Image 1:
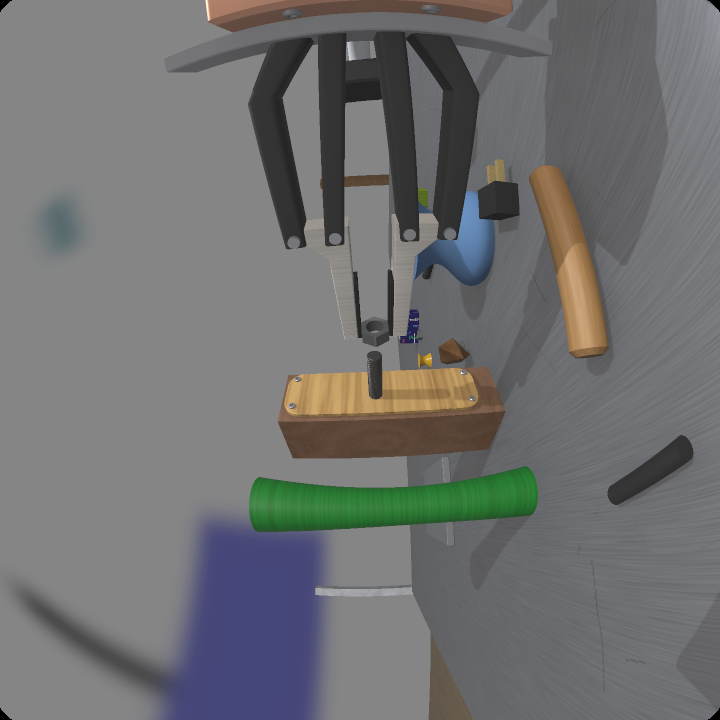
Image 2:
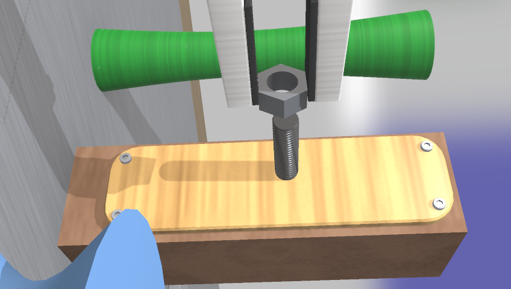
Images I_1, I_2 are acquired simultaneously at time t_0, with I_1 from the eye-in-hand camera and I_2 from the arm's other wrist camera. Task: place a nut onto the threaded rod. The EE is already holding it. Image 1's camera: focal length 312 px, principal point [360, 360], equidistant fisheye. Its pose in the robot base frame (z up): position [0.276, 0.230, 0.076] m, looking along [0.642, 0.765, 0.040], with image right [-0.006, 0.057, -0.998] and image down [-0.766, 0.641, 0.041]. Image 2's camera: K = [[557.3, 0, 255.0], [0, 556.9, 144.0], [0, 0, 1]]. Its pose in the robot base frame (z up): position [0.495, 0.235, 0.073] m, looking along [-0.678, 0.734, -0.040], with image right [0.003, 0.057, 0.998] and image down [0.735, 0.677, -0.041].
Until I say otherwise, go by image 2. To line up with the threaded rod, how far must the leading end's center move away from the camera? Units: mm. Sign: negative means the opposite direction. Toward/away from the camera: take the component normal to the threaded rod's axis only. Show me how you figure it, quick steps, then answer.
Image 2: leading end at [282, 100], threaded rod at [285, 119]
Image 1: leading end at [375, 336], threaded rod at [374, 355]
Let g be the gap along the axis, d the offset away from image 2's camera, and s the offset to the right in image 2
s ≈ -0.9 mm
In image 2 it looks 5.2 mm out along the axis: 0.59 g + 0.81 d = 5.2
In image 1 it looks 9.1 mm out along the axis: 0.77 g - 0.64 d + 0.01 s = 9.1
Solving: g = 10.7 mm, d = -1.4 mm
Final answer: 1.4
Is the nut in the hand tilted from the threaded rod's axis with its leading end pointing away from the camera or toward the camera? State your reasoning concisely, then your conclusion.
Leading end at [282, 100]
10 mm back along its center line: [282, 72]
If it were straight, that would be at [281, 76]
The difference has a component of 4.4 px away from the camera
At about 2.94 px/mm, that's 4.4 / 2.94 = 1.5 mm
Its back end leans asin(1.5 / 10) = 9° that way, so its leading end points toward the camera
Final answer: Toward
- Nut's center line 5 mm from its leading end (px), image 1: [375, 329]
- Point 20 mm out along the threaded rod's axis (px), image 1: [373, 322]
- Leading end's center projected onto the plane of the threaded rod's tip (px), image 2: [282, 123]
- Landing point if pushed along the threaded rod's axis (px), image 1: [376, 353]
